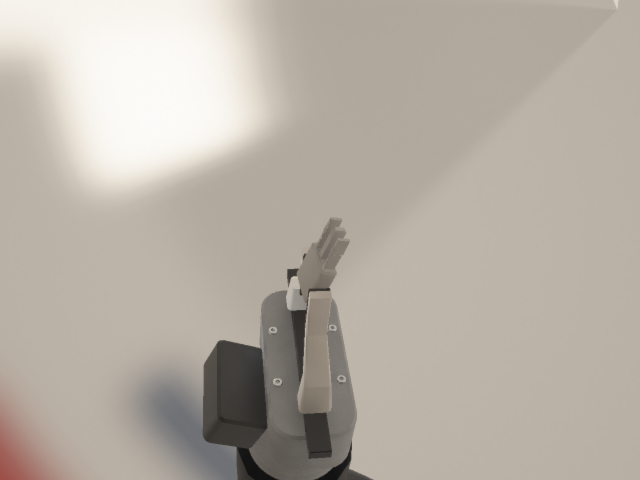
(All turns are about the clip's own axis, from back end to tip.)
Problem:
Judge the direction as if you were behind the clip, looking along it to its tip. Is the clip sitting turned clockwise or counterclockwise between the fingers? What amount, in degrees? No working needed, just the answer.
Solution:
8 degrees clockwise
